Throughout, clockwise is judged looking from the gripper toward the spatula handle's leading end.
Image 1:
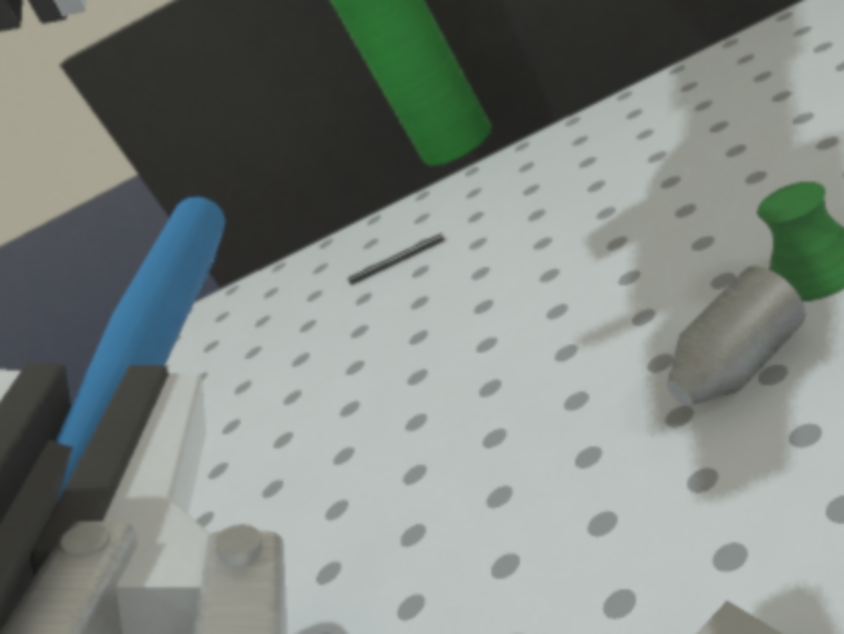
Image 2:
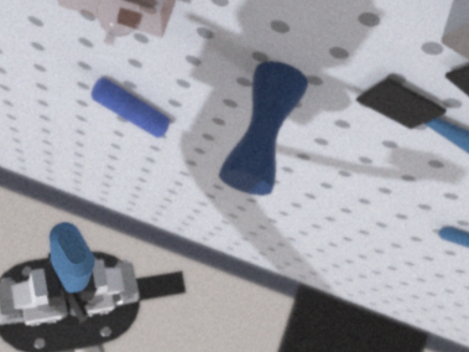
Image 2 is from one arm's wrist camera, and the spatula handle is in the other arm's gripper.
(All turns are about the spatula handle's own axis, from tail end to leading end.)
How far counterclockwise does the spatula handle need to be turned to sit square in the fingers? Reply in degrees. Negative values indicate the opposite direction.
20
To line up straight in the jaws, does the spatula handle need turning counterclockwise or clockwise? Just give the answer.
Counterclockwise
